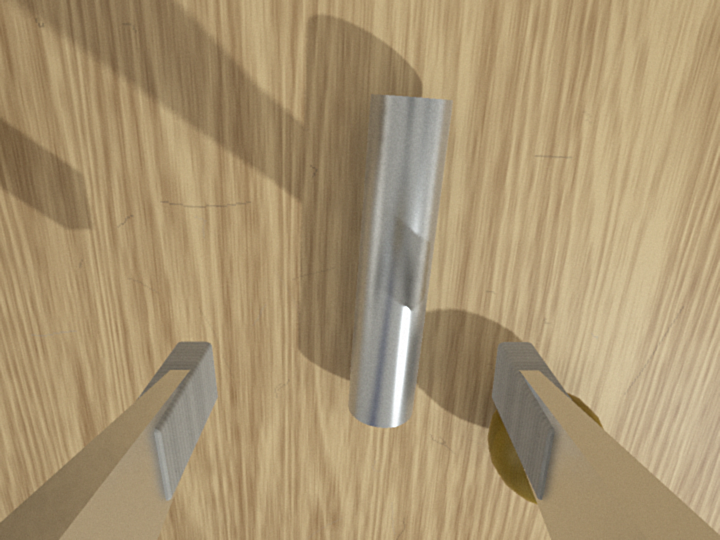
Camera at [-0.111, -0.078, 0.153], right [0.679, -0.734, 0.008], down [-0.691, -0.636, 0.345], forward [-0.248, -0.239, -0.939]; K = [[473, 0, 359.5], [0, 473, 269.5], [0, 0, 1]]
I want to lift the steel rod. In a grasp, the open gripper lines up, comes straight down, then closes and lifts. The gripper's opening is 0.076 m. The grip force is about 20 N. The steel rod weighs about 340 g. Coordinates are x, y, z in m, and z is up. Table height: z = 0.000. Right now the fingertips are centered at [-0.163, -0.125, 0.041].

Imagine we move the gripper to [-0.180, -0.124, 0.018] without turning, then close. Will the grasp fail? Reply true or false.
true

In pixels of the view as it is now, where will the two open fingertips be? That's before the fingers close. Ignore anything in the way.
[199, 363] and [432, 363]
